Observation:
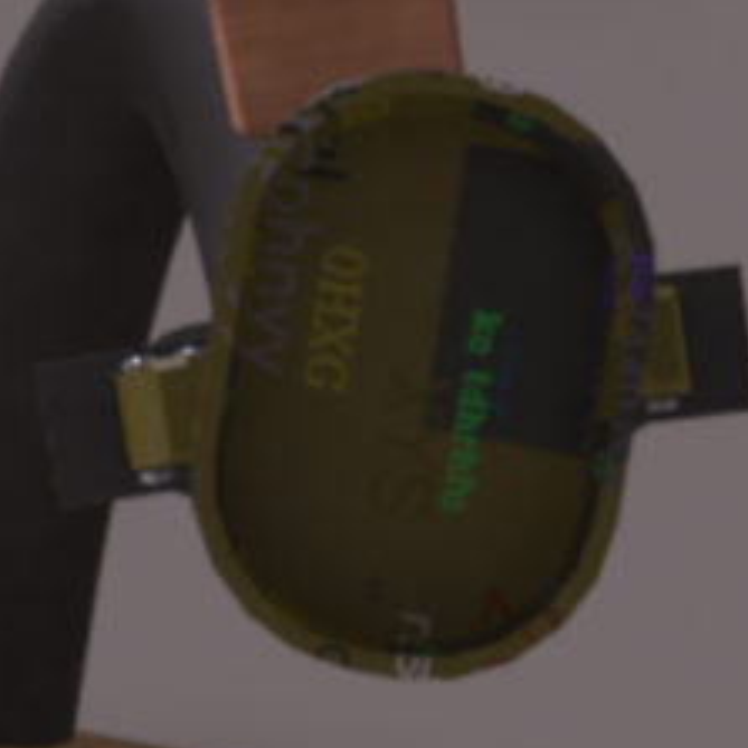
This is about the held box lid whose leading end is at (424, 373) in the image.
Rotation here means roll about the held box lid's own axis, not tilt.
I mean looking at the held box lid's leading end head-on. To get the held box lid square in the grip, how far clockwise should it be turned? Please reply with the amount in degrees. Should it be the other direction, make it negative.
-18
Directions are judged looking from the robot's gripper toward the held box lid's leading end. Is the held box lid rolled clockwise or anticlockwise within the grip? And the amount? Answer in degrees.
anticlockwise, 18°
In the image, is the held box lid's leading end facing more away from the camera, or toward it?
toward
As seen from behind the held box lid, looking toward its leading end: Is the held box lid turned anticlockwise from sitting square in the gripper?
yes
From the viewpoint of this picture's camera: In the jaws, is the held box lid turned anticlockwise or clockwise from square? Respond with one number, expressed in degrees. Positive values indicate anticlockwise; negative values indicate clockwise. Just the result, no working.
-18
